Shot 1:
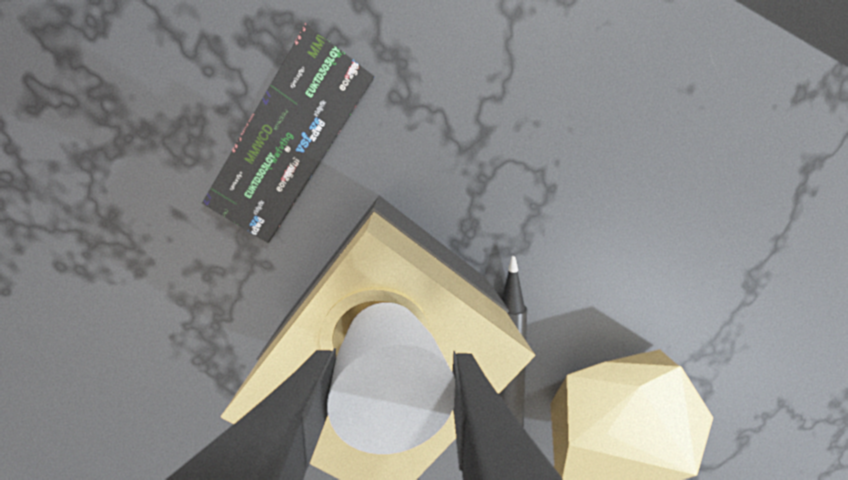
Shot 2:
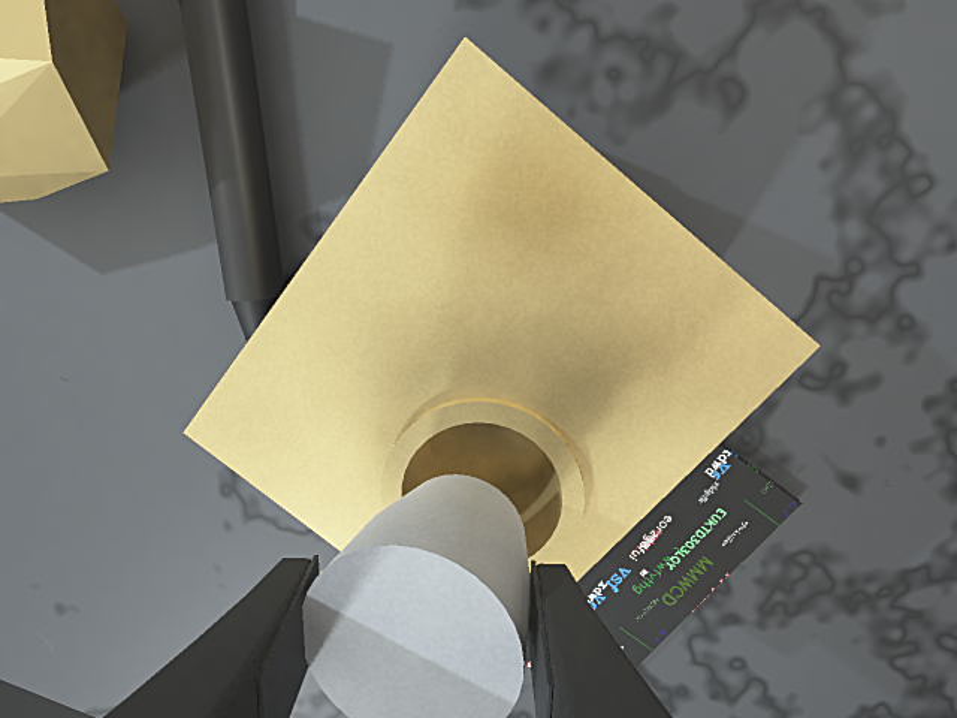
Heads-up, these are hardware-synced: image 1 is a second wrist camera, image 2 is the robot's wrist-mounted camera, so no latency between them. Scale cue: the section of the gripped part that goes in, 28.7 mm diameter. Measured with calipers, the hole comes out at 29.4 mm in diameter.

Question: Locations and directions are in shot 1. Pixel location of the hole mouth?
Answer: [376, 340]
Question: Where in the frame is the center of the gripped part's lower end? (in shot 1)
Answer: [384, 335]
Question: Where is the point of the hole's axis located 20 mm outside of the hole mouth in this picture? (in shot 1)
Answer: [371, 380]
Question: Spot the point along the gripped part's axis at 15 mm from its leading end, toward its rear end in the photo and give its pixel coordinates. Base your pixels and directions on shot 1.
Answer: [388, 364]
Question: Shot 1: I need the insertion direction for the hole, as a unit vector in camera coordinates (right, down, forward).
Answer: [-0.07, -0.26, 0.96]
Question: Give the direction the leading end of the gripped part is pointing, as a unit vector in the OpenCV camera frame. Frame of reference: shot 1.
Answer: [-0.19, -0.26, 0.95]
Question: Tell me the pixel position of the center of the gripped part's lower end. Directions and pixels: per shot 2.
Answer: [461, 534]
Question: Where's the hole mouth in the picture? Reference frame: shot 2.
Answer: [481, 498]
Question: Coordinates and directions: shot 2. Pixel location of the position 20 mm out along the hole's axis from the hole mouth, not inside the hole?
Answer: [469, 562]
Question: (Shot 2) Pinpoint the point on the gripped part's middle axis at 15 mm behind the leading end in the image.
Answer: [438, 584]
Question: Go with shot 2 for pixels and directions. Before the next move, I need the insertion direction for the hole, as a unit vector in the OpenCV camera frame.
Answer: [0.09, -0.25, 0.96]
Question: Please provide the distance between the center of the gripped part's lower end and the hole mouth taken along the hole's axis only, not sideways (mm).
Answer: 5
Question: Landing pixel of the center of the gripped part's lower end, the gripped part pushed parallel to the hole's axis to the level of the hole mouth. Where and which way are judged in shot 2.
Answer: [464, 520]
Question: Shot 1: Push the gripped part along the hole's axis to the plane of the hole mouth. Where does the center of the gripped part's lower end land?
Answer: [385, 328]
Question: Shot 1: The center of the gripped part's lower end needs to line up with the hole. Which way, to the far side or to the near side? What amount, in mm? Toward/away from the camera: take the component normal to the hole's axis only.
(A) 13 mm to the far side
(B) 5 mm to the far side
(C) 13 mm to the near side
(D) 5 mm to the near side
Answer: B
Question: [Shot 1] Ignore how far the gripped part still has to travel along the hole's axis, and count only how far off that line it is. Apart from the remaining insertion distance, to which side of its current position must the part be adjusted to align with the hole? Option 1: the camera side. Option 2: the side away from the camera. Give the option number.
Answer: 2
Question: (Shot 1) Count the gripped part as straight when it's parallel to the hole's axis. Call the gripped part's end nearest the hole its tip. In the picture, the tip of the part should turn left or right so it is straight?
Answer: right
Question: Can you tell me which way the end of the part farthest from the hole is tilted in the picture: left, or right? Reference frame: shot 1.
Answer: Right
